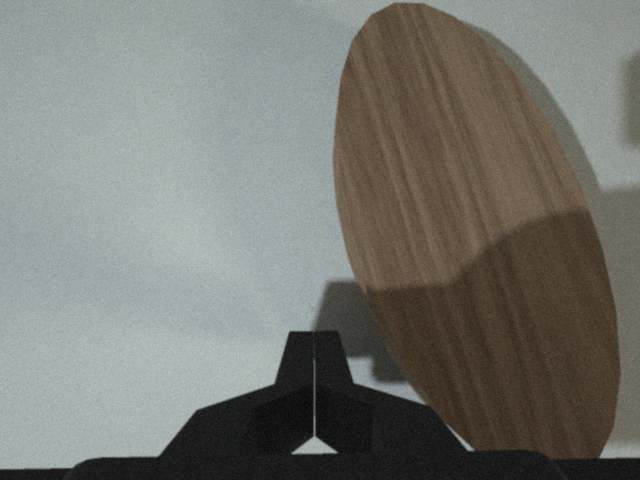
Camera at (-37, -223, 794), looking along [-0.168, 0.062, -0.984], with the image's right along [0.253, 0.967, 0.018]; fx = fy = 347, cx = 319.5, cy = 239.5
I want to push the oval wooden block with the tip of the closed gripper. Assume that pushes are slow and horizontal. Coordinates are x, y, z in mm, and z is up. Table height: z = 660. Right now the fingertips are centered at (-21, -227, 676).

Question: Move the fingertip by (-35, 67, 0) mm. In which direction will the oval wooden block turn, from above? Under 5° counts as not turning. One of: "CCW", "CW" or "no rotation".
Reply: no rotation

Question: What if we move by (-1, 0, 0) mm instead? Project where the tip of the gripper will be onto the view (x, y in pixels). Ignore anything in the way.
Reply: (313, 349)
